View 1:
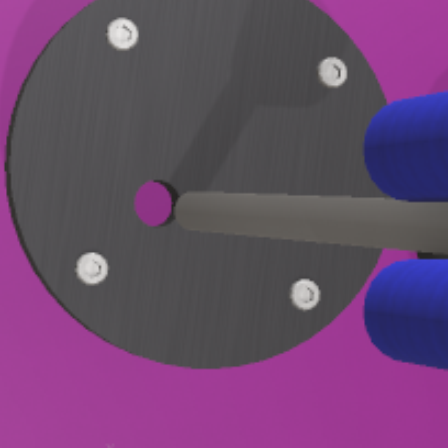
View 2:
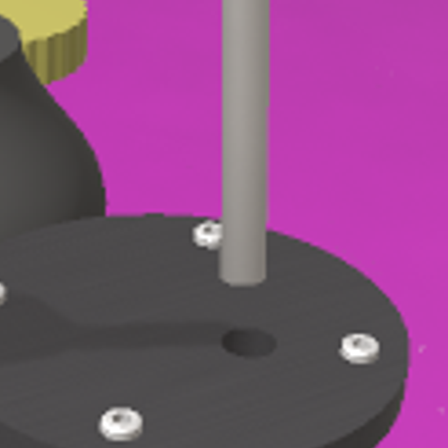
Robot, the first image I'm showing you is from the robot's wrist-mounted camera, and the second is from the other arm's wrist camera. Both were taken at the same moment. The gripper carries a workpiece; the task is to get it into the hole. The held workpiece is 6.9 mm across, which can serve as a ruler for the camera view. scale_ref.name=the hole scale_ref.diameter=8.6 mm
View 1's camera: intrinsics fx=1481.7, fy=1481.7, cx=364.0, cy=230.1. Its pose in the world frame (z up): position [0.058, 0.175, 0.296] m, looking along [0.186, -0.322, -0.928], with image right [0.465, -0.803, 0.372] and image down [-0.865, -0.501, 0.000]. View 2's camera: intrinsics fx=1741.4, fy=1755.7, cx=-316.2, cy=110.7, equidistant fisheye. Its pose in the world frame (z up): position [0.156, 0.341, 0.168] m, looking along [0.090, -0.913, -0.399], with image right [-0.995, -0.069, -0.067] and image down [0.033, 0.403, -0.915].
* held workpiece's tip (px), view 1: x=192, y=210
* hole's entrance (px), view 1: x=157, y=203
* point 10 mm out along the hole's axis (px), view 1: x=171, y=202
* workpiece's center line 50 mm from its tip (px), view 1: x=320, y=219
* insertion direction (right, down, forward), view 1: [-0.37, 0.00, 0.93]
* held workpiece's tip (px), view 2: x=242, y=276
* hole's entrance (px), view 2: x=248, y=342
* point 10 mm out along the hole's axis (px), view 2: x=254, y=284
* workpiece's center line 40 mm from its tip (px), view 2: x=245, y=15
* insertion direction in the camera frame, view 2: [0.07, 0.91, 0.40]
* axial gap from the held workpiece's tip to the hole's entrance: 9 mm
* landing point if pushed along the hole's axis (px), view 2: x=237, y=328
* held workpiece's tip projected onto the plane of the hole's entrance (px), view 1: x=179, y=211
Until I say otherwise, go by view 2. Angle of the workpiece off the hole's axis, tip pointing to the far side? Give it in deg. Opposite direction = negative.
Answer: -6
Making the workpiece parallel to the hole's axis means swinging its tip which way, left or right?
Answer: left
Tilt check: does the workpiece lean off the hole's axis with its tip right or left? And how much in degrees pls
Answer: right, 4 degrees
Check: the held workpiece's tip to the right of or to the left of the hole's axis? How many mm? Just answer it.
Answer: left, 2 mm
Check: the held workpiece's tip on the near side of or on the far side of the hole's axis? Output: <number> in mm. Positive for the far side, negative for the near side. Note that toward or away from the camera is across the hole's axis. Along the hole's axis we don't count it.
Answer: +4
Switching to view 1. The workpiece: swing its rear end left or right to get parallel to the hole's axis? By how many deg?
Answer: left, 7 degrees
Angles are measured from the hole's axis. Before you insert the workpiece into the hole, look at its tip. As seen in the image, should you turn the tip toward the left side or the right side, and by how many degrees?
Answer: The right side, 7 degrees
